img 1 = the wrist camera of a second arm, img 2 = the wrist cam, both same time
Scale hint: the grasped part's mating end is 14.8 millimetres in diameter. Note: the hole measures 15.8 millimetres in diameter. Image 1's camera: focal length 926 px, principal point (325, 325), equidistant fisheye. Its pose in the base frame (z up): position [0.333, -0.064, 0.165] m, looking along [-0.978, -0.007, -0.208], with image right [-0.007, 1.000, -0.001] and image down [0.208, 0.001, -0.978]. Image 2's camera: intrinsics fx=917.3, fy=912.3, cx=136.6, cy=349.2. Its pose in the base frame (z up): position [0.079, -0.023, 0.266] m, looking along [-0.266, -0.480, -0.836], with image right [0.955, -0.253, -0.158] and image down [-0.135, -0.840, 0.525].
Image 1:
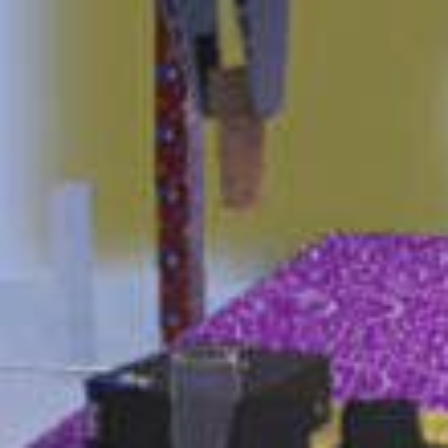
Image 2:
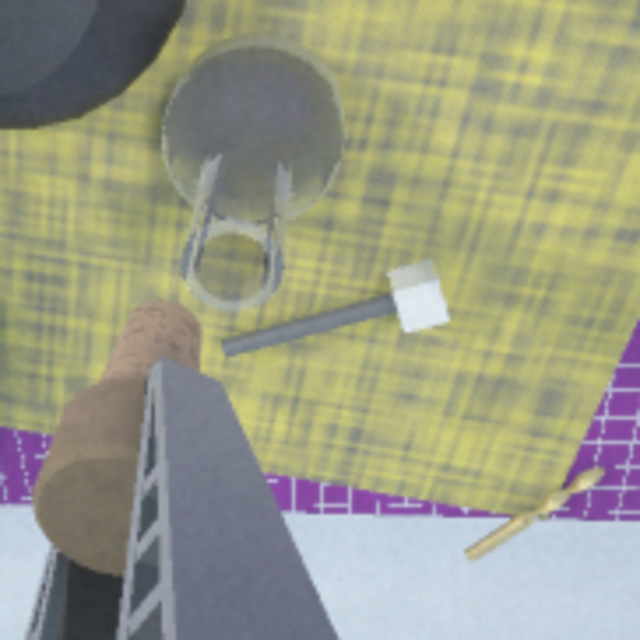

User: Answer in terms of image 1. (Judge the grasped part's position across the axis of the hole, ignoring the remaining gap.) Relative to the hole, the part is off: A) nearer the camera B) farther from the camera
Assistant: B
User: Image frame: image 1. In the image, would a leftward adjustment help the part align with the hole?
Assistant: Yes
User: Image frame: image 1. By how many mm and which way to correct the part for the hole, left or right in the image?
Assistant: 13.0 mm left
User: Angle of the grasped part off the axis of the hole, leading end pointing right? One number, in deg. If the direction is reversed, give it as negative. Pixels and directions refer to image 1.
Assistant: 0
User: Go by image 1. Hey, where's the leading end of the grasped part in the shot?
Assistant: (241, 207)
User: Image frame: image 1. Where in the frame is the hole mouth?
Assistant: (203, 355)
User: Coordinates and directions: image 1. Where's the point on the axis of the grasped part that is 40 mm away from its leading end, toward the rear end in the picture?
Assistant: (240, 79)
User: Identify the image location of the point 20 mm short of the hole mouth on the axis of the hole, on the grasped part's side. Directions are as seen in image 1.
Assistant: (201, 292)
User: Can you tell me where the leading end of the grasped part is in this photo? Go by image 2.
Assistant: (163, 333)
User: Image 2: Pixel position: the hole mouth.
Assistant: (231, 267)
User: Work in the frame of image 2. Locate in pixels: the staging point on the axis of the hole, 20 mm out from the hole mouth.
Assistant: (224, 315)
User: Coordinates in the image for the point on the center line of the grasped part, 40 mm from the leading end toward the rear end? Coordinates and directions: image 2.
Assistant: (119, 499)
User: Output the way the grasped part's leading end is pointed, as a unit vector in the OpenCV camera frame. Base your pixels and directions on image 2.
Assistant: [0.16, -0.53, 0.84]
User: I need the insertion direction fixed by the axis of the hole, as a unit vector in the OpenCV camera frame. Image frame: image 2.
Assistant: [0.16, -0.53, 0.84]
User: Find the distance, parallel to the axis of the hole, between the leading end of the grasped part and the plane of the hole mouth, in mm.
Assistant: 46.3 mm
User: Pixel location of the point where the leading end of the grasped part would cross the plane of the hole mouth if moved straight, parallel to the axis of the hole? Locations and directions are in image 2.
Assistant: (194, 216)
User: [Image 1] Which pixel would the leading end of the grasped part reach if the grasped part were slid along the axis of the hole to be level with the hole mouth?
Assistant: (244, 351)
